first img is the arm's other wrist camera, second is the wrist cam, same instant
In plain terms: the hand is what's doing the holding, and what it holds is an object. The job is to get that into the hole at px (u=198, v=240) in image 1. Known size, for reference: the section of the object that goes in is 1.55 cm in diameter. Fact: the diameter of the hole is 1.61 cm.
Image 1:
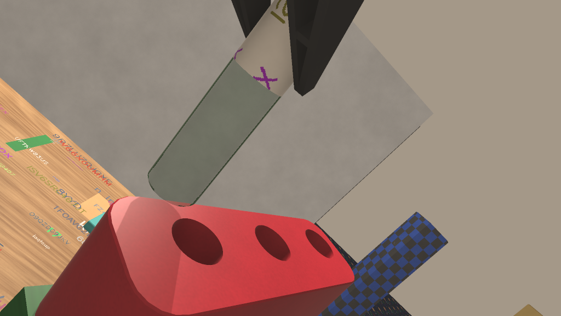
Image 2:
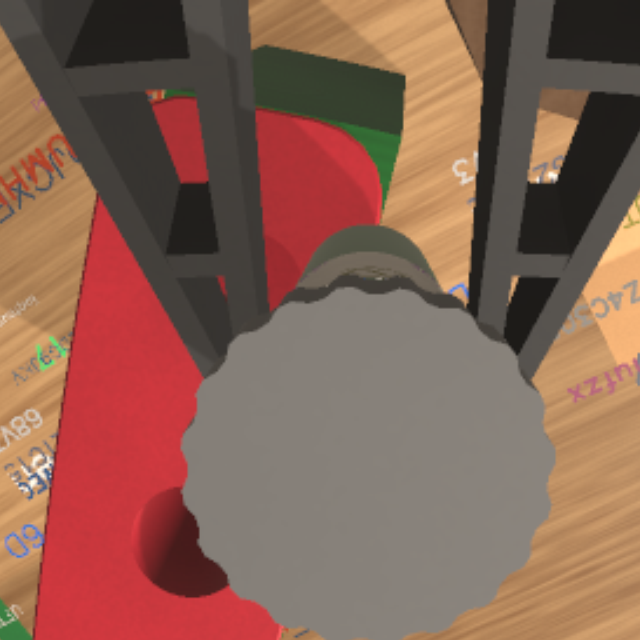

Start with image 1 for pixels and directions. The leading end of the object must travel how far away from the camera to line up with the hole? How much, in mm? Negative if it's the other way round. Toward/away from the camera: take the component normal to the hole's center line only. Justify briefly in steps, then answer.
Tip at [171, 188], hole at [198, 240]
Gap along the axis ≈ 3.7 mm
Pushed straight in, it lands at [164, 197]
Its miss has a component of 13.7 px away from the camera
Scale that way ≈ 2.05 px/mm
Offset = 13.7 / 2.05 = 6.7 mm
=> -6.7

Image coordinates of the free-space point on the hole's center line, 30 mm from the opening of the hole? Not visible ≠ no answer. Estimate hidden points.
[267, 158]

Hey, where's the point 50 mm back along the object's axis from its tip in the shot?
[284, 42]

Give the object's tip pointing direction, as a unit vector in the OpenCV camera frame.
[-0.63, 0.73, 0.25]

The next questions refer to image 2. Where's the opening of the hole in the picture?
[239, 291]

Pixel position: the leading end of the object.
[368, 286]

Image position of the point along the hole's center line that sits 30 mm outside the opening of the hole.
[205, 330]

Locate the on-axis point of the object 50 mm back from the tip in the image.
[368, 362]

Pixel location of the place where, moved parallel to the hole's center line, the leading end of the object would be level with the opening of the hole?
[368, 282]

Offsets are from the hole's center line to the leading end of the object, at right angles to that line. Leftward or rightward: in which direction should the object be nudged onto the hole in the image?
Leftward
